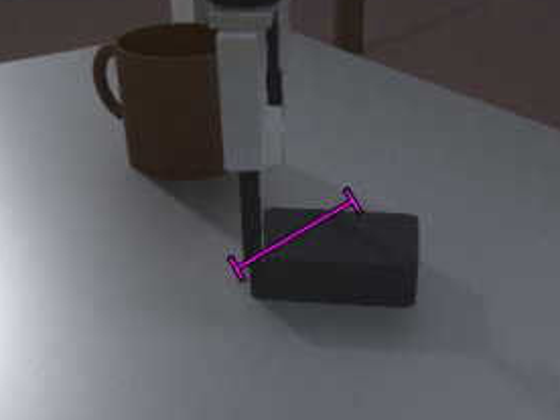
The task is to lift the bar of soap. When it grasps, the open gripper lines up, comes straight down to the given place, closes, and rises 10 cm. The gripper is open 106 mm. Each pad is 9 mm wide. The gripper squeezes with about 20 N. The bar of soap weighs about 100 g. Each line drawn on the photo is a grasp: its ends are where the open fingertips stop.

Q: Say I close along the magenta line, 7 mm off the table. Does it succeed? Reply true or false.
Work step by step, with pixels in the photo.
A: Open fingertips: (236, 268) and (353, 200)
Way in: clear.
The fingers overlap it by 18 mm from their tips.
They meet a corner or a slope.
That's too steep for friction to hold.
Answer: false
